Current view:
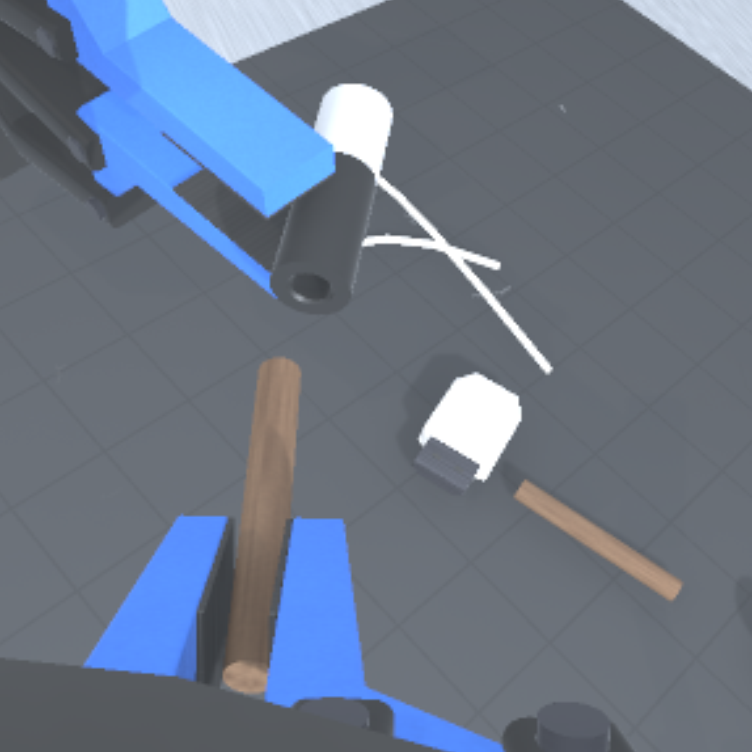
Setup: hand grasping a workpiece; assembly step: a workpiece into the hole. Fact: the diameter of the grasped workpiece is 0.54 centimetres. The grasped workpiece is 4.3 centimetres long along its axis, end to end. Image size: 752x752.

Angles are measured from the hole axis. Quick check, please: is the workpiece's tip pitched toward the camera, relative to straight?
No
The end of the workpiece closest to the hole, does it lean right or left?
It leans left.
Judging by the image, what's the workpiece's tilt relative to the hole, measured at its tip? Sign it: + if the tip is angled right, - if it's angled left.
-7°
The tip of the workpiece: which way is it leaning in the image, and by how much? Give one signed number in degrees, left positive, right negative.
7°
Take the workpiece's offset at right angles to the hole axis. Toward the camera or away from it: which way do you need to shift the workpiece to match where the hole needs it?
Away
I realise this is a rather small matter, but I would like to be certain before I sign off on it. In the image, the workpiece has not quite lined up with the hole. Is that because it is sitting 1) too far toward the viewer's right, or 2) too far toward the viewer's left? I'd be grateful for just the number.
2
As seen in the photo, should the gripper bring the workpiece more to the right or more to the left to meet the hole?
It should bring it more to the right.
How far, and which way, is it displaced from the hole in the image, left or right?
1 mm left
